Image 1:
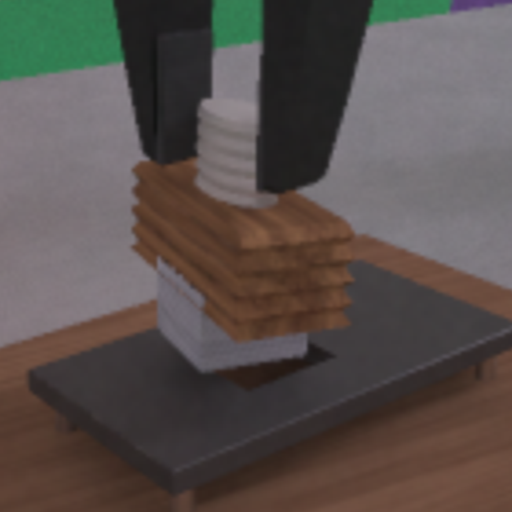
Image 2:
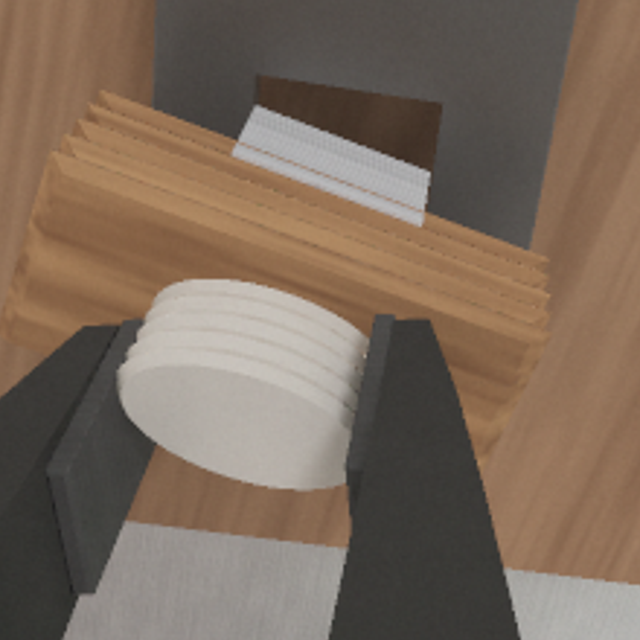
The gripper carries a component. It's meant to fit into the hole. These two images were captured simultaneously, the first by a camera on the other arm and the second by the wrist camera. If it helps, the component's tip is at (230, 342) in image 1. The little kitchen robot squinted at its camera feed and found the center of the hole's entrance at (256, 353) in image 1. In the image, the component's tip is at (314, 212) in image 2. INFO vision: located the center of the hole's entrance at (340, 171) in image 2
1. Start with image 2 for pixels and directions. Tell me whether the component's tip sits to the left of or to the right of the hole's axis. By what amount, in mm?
1.7 mm left
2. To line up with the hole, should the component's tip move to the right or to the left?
right
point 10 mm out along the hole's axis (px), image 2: (330, 207)
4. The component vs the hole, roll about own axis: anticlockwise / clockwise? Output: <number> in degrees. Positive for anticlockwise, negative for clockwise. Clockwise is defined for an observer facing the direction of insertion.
-14
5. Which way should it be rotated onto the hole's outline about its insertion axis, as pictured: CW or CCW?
CCW
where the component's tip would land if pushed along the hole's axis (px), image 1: (230, 355)
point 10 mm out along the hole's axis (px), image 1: (256, 310)
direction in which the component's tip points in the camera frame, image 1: [-0.04, 0.96, 0.28]
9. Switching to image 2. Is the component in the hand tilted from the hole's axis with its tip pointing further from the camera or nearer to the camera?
further
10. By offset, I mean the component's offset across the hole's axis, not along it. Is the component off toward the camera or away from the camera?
away from the camera
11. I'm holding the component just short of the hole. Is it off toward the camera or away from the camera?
It's off away from the camera.
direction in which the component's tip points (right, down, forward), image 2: [-0.02, -0.43, 0.90]
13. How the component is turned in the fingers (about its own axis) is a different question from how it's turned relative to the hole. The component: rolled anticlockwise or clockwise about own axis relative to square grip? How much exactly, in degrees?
24° clockwise
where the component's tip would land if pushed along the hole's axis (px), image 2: (318, 201)
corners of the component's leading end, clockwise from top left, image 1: (160, 330), (255, 316), (302, 355), (201, 372)
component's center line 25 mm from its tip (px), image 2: (284, 304)
